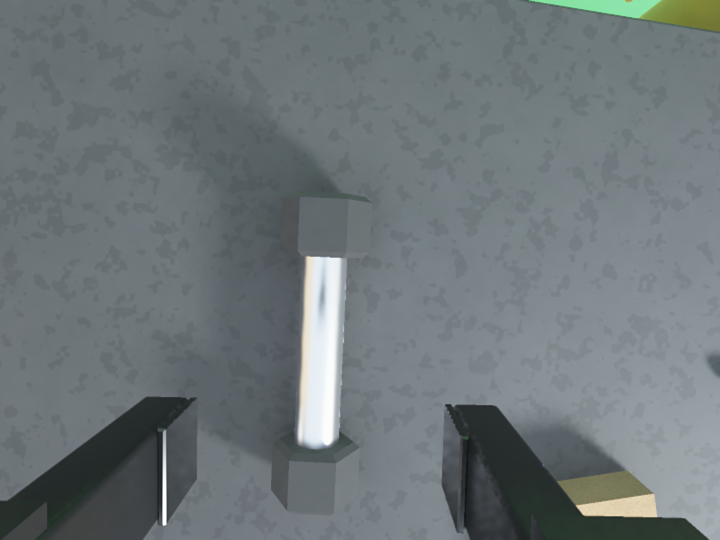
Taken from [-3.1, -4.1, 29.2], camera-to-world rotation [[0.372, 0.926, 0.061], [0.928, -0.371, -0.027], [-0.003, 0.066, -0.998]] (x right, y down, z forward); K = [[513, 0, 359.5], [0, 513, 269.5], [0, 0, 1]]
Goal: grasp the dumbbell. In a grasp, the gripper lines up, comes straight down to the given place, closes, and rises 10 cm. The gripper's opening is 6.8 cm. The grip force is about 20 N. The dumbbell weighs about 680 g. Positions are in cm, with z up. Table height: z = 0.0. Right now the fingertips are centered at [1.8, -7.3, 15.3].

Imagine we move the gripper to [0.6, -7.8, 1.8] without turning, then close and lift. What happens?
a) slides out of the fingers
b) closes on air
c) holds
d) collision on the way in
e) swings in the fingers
c
